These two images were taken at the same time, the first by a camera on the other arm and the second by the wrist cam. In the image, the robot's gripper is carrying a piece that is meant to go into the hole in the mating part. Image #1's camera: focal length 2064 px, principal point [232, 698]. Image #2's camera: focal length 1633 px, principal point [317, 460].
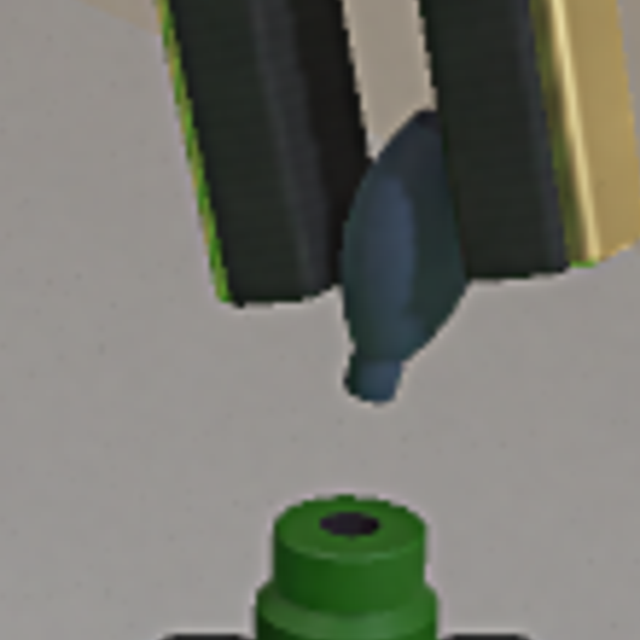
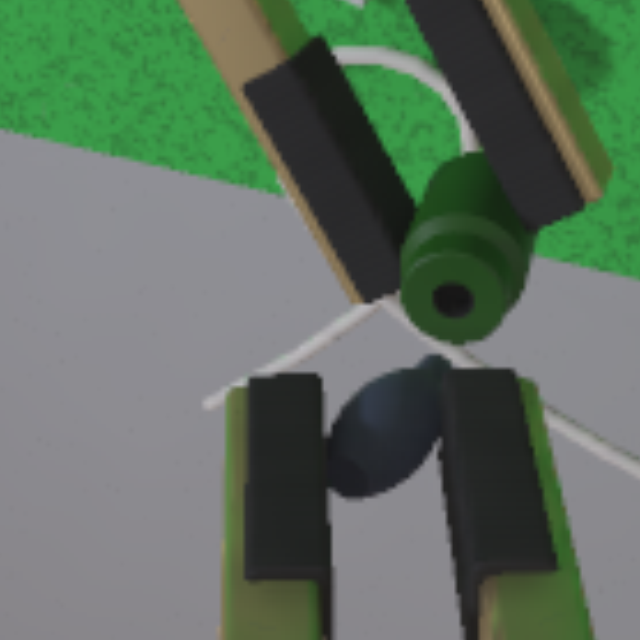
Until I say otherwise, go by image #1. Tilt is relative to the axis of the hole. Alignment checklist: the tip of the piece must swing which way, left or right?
right

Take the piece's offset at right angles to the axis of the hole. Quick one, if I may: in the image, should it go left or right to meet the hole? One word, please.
left

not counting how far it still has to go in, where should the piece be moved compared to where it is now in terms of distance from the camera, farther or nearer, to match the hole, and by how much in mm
nearer, 2.7 mm

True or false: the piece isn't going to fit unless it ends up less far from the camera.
True

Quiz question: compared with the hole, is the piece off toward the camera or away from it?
Away from it

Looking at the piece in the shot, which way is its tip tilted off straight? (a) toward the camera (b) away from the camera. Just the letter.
b

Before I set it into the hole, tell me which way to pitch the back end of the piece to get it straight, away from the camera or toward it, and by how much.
Away from the camera by 7.8°
